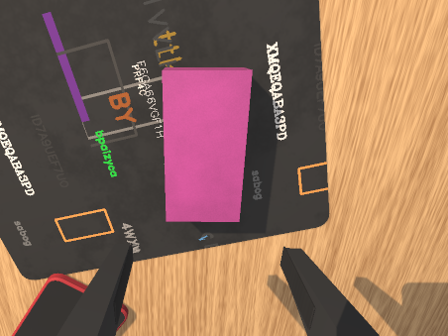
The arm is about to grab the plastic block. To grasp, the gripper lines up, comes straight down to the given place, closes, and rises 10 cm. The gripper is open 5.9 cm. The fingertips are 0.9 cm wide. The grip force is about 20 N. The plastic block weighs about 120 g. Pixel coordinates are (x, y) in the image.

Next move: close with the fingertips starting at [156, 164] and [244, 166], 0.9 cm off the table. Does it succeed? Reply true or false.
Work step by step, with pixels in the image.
Way in: clear.
The fingers overlap it by 2.0 cm from their tips.
Width at the pads: 4.7 cm
Once gripped, the pads press on it head-on.
Weight: about 120 g
Center of mass: [203, 146], 1.5 cm horizontally from the middle of where it's gripped
The pads can hold that.
Answer: true
